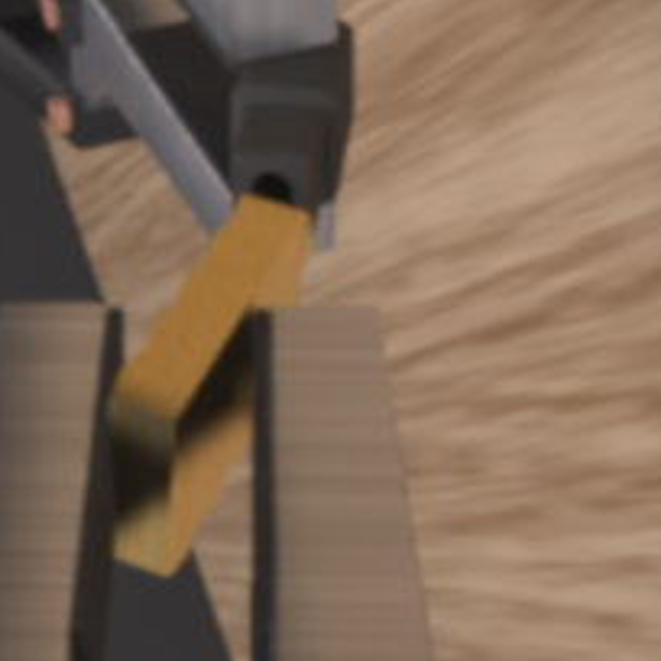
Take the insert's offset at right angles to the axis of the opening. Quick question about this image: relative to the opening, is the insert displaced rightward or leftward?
It's displaced rightward.

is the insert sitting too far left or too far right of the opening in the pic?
too far right

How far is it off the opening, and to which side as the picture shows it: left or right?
2.9 mm to the right

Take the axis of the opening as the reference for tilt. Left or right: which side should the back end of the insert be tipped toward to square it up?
Right
